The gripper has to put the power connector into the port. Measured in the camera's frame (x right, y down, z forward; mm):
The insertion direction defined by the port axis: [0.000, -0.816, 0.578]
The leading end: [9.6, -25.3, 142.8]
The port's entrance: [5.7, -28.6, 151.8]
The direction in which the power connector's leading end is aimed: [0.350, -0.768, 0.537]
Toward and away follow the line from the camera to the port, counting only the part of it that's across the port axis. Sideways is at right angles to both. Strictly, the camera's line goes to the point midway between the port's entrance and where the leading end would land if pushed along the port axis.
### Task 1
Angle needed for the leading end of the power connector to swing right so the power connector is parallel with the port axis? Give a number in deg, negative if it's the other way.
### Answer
-20.4

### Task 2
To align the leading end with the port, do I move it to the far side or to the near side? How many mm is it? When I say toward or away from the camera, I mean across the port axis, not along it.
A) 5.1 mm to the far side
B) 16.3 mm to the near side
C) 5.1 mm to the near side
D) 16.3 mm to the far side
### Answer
A

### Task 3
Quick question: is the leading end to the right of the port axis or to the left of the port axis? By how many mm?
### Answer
Right, 4.3 mm
